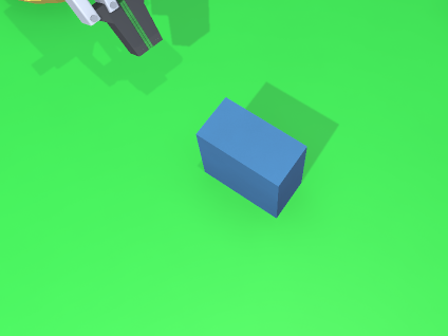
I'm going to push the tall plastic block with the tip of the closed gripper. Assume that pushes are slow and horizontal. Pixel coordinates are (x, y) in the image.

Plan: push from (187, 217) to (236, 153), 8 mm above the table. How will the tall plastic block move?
It slides, and turns clockwise by about 55° (seen from above).
